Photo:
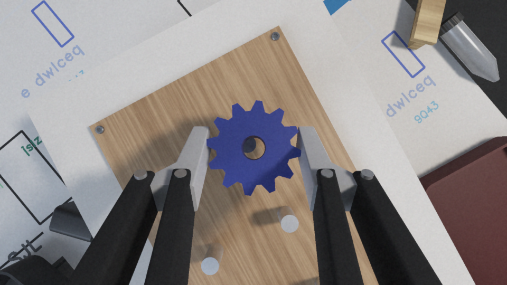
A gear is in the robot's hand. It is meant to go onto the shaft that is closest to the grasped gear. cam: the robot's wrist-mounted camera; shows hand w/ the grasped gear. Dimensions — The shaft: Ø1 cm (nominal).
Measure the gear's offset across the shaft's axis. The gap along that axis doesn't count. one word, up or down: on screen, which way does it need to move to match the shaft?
up

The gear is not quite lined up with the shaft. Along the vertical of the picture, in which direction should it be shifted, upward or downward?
Upward

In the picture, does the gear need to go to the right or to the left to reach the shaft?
It needs to go to the left.
